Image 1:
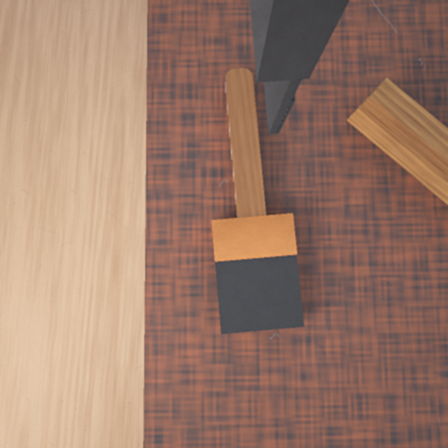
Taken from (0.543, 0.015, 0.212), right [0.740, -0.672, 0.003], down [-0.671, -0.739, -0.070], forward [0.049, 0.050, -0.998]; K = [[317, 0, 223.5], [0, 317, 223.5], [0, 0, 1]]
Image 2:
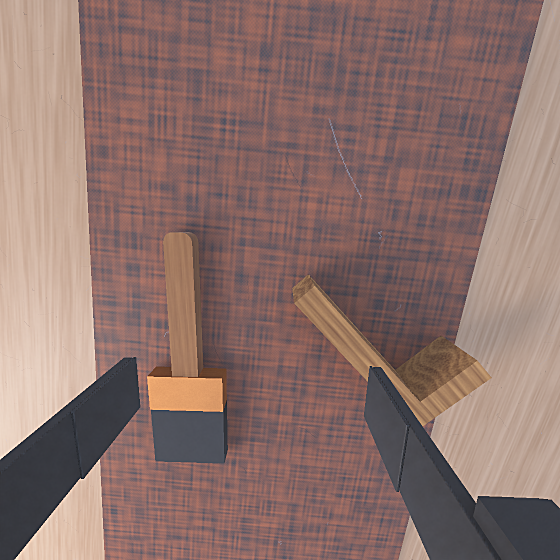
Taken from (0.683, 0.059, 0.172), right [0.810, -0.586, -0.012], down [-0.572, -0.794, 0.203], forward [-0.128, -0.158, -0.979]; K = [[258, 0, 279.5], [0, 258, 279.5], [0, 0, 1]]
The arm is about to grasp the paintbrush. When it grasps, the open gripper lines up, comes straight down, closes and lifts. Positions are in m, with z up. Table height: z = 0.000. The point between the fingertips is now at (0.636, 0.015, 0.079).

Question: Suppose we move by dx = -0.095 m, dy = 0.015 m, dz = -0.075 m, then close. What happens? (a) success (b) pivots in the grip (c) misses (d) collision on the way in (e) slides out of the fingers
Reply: d
